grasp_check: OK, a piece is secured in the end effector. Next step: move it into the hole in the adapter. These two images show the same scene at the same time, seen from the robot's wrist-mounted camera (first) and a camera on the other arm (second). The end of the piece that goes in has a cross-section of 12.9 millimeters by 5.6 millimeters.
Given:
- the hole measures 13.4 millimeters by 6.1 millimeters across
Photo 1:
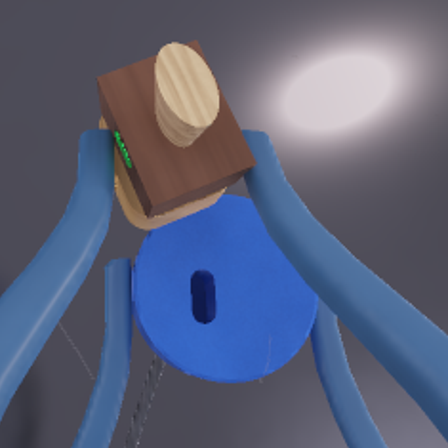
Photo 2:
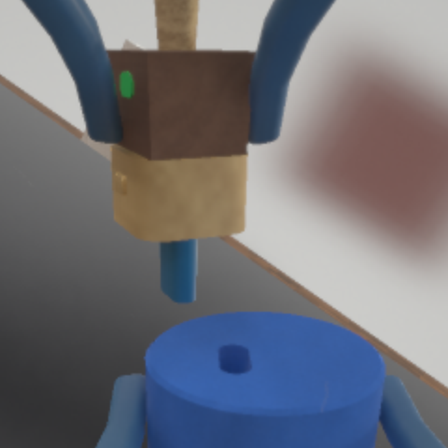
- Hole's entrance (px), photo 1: [203, 296]
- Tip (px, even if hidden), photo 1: [154, 182]
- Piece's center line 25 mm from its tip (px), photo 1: [163, 156]
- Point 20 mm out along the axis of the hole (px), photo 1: [216, 289]
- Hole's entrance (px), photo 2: [234, 358]
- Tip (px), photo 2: [178, 294]
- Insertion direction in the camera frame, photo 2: [0.00, 0.90, 0.44]
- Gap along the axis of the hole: 2.8 mm
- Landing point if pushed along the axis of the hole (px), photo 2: [178, 306]
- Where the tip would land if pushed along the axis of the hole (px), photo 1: [154, 184]

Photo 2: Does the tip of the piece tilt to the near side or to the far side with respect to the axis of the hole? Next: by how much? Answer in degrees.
0 degrees

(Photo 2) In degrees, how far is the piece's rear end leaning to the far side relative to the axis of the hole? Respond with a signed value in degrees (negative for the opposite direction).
0

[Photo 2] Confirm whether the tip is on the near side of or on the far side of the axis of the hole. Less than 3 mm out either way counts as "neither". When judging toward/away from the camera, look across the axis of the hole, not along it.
Far side

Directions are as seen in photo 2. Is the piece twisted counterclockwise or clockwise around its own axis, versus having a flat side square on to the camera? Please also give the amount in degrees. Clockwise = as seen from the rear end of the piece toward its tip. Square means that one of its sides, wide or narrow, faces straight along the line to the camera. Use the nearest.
20 degrees counterclockwise

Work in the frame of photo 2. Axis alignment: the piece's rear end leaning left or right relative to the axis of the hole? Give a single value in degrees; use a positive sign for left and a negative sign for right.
0

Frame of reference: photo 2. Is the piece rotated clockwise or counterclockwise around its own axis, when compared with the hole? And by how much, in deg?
21 degrees counterclockwise

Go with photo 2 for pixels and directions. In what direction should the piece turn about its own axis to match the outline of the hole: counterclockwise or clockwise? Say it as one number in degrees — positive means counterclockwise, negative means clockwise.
-21

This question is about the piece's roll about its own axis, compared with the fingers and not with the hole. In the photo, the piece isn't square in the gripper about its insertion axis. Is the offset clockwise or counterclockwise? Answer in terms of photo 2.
Counterclockwise

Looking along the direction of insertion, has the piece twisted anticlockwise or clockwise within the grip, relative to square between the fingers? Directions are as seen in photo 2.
anticlockwise

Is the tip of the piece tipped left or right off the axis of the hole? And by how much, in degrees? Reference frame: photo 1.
0 degrees
